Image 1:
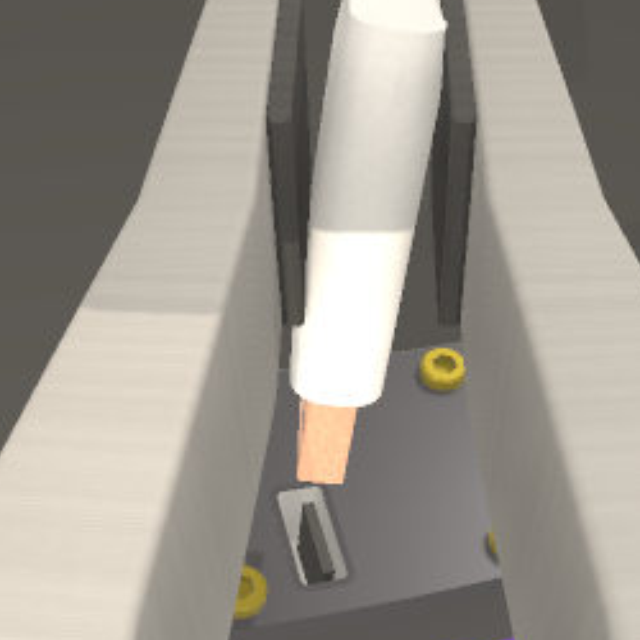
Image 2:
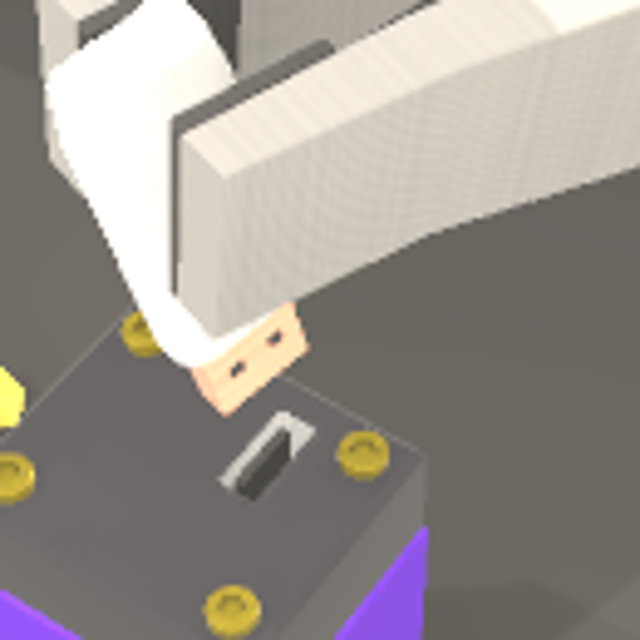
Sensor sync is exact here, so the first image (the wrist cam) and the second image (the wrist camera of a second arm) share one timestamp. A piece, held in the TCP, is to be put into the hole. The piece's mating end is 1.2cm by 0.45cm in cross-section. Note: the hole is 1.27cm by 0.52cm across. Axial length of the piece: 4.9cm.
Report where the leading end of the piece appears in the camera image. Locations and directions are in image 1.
x=320, y=443
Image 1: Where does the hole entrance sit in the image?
x=311, y=534
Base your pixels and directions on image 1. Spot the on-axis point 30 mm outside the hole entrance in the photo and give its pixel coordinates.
x=333, y=372
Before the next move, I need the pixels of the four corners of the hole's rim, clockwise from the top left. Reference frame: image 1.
x=275, y=492, x=319, y=485, x=348, y=577, x=302, y=585
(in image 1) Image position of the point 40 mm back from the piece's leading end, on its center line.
x=379, y=94
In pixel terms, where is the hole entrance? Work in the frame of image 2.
x=267, y=455
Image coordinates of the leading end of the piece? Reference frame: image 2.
x=255, y=370
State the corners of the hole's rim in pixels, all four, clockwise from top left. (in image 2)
x=280, y=409, x=316, y=429, x=253, y=502, x=217, y=481
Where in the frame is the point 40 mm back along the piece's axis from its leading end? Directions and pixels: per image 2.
x=155, y=127
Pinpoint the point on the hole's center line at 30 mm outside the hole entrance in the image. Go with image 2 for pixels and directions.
x=255, y=284
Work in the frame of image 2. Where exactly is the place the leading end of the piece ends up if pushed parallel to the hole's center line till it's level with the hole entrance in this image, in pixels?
x=262, y=461
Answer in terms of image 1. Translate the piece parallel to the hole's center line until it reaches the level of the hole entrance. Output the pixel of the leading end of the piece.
x=309, y=526
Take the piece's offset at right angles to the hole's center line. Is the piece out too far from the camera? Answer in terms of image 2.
No
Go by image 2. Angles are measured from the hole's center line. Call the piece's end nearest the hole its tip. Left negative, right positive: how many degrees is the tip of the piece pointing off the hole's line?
11°
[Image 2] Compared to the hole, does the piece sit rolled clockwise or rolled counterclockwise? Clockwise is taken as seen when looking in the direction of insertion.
clockwise
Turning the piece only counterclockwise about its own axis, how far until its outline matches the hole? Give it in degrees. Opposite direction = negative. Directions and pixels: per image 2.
16
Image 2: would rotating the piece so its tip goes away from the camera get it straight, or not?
no
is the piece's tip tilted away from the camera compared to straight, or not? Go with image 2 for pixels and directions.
yes
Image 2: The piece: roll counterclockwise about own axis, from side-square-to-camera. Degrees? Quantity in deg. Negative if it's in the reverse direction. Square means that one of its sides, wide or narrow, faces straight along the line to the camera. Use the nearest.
20
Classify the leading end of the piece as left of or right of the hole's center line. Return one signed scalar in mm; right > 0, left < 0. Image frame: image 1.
-0.3
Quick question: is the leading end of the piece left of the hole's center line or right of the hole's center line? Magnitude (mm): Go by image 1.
left, 0.3 mm
